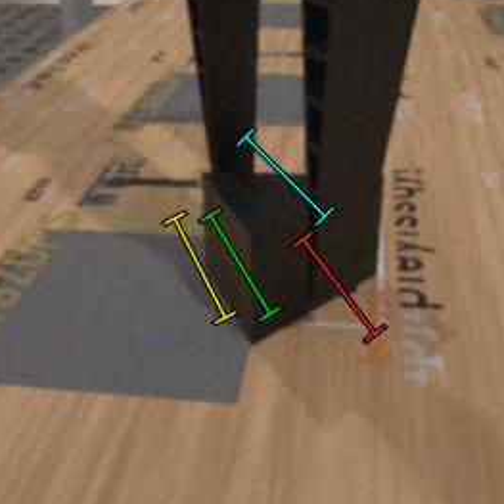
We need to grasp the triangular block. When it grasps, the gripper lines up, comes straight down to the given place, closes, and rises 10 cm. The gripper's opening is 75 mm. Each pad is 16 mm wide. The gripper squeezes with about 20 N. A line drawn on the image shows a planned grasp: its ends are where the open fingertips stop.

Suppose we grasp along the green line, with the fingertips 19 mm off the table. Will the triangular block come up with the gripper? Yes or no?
Yes
